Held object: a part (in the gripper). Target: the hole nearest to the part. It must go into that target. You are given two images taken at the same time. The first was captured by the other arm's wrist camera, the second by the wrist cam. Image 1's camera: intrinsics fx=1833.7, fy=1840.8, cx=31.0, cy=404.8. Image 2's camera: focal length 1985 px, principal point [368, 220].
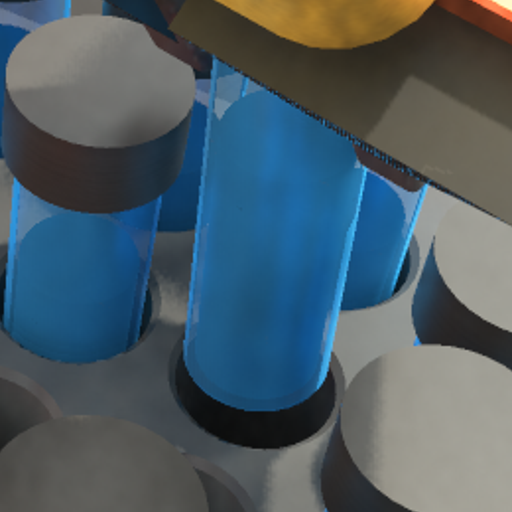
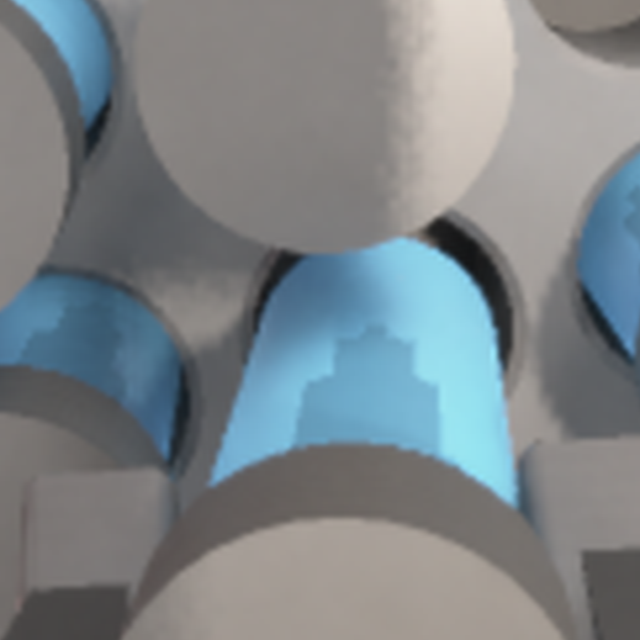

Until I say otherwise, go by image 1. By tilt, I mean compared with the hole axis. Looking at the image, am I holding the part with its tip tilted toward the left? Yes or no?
No
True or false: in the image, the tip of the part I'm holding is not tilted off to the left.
True
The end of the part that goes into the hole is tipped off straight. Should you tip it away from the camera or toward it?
away
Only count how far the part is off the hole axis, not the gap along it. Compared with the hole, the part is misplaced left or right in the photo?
Left
